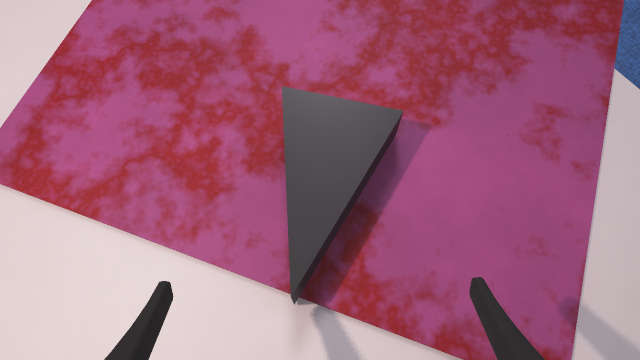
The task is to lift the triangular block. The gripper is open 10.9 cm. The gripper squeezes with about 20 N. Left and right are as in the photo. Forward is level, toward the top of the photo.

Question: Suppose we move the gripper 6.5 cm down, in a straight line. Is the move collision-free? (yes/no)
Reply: yes

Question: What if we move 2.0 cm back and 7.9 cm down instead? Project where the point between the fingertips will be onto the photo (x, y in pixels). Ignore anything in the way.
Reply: [321, 350]
